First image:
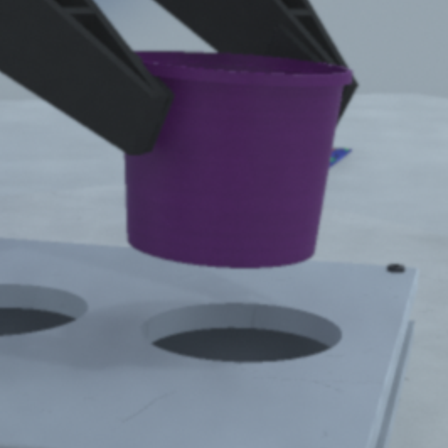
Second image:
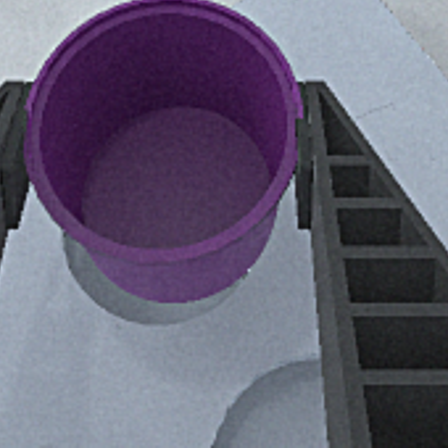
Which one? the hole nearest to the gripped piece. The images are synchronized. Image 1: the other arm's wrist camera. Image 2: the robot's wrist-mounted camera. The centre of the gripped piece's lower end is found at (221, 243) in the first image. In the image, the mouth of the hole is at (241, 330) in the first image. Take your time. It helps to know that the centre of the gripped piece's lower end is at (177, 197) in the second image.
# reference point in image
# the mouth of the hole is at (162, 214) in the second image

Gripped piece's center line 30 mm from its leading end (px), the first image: (231, 92)
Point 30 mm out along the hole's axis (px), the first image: (244, 186)
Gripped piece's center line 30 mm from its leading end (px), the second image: (165, 131)
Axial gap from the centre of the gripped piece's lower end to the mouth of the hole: 18.4 mm
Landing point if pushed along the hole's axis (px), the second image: (181, 226)
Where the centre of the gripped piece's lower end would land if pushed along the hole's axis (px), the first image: (219, 331)
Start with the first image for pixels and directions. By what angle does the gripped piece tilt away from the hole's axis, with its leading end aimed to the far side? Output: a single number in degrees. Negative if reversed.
1
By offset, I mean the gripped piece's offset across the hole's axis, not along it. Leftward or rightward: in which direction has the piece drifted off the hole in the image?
Leftward
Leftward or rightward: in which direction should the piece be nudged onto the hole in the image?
Rightward
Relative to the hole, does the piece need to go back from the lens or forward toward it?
Back from the lens, 1.1 mm.
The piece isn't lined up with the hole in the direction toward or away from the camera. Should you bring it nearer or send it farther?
Farther
